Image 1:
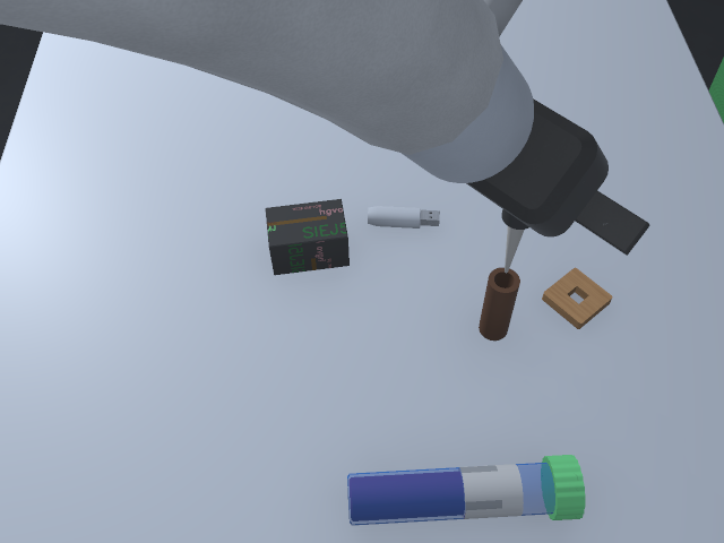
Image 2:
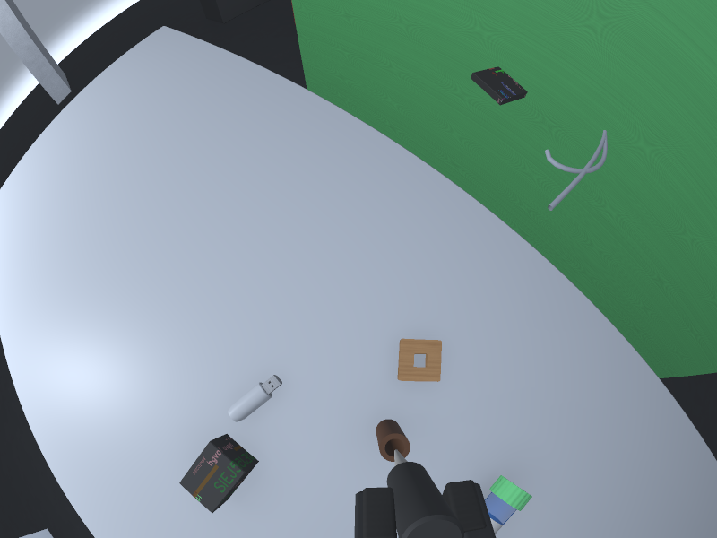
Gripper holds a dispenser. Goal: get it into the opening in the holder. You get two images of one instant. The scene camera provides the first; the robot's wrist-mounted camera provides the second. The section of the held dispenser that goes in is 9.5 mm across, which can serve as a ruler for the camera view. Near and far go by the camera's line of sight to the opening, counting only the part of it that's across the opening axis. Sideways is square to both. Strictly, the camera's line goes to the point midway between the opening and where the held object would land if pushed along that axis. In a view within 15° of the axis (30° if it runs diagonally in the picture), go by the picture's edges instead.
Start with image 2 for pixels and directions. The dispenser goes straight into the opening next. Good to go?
Yes. It's lined up and straight, so guide it straight in.
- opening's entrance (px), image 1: [504, 279]
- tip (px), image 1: [506, 271]
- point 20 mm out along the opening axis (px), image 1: [509, 257]
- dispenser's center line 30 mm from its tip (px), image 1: [514, 235]
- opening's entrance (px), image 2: [394, 447]
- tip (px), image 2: [396, 451]
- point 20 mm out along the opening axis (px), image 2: [398, 457]
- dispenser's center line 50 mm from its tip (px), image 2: [409, 485]
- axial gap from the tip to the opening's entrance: 7.4 mm
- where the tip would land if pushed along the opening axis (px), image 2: [394, 447]
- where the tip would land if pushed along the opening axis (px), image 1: [504, 279]
